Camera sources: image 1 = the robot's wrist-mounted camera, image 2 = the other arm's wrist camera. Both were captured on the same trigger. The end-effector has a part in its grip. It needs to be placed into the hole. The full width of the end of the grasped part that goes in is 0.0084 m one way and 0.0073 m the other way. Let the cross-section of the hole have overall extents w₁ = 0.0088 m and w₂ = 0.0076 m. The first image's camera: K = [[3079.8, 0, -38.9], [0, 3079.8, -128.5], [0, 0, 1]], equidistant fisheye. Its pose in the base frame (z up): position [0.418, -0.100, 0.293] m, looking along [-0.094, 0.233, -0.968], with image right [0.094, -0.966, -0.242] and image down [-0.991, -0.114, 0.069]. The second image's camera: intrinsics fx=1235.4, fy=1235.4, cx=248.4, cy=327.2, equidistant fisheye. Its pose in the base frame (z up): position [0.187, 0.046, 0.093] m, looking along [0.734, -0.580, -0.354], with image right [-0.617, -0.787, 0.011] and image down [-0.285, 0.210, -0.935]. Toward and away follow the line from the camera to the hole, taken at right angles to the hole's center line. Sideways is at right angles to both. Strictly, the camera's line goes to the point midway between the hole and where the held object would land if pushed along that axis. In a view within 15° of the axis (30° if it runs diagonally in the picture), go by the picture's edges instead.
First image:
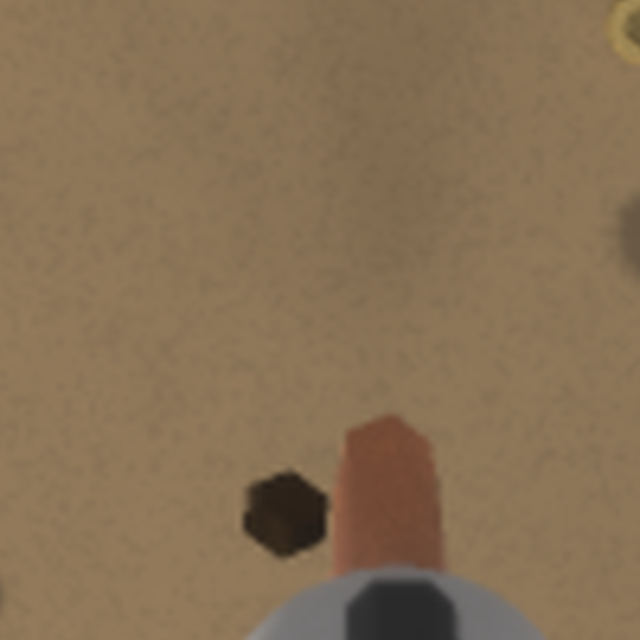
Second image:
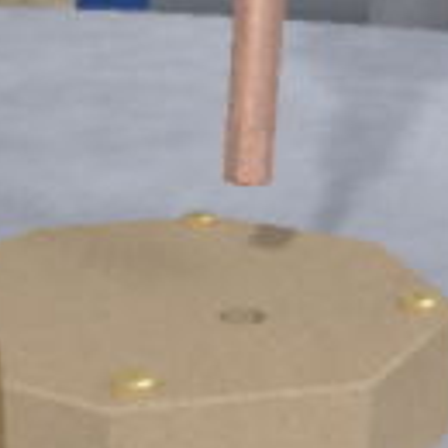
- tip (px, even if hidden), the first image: (385, 459)
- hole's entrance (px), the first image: (285, 514)
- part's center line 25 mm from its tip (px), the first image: (387, 531)
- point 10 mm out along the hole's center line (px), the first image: (269, 545)
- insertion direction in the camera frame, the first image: [0.24, -0.07, 0.97]
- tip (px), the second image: (247, 183)
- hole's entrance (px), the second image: (242, 316)
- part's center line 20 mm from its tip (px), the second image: (255, 67)
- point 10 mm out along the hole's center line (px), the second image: (243, 258)
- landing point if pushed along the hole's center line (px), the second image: (245, 286)
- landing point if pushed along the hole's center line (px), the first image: (407, 407)
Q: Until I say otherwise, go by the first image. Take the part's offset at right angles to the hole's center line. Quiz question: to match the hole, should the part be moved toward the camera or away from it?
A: Away from it
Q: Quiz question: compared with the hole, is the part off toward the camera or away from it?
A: Toward it
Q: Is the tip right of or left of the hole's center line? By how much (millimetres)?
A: 6 mm right
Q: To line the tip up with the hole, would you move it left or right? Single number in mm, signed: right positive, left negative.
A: -6
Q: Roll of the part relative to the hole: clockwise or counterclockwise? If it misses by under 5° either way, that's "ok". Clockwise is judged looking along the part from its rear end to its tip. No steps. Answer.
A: ok
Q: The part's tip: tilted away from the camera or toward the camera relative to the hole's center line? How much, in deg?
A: 5° away
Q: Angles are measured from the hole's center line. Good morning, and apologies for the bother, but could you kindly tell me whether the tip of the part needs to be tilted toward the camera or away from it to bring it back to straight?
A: Toward
